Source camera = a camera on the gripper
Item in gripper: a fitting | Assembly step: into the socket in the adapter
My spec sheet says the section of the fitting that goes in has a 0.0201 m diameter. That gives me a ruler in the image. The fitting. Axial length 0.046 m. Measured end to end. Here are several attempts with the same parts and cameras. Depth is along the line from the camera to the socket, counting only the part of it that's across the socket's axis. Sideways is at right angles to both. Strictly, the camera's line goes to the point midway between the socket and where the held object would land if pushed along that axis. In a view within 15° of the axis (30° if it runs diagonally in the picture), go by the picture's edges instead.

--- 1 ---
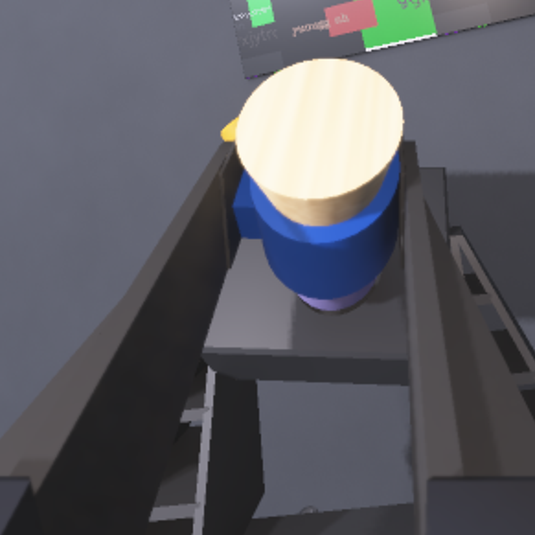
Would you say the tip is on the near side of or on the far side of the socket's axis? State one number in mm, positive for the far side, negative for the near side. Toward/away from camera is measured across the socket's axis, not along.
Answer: -2
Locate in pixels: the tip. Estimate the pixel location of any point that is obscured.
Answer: (335, 258)
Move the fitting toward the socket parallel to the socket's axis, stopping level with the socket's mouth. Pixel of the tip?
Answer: (339, 272)

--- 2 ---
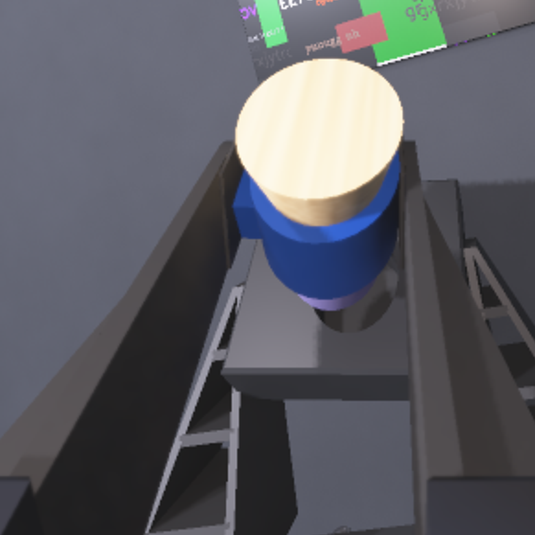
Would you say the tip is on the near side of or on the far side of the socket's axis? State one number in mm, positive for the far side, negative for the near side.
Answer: 0
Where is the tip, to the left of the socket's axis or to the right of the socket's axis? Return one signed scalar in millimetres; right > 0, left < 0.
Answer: -2
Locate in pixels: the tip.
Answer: (335, 258)
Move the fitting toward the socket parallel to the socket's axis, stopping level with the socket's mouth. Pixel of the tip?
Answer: (346, 284)

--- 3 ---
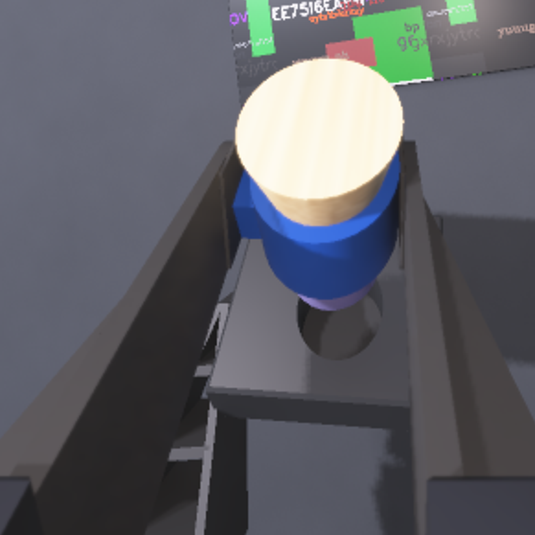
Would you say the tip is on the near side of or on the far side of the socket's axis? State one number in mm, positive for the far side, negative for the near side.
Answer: 0
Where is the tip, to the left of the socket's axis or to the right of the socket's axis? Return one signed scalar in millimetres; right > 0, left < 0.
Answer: 0
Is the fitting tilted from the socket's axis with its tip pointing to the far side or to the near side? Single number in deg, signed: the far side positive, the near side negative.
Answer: 0
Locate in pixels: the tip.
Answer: (335, 258)
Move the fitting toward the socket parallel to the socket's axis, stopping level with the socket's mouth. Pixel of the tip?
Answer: (340, 305)

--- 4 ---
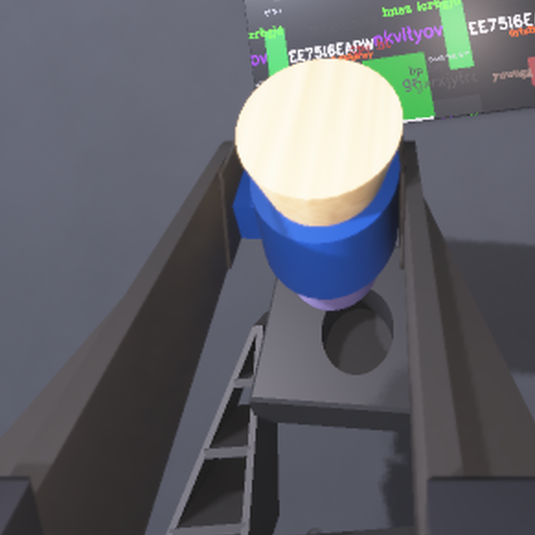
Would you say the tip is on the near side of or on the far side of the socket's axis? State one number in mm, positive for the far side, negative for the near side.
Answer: -6
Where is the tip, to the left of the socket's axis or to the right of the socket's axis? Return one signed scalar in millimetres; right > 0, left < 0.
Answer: -4
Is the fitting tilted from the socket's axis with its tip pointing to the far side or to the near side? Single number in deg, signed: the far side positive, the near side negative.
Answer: 0
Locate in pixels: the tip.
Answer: (335, 258)
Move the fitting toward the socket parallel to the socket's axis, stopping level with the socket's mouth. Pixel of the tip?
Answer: (345, 358)
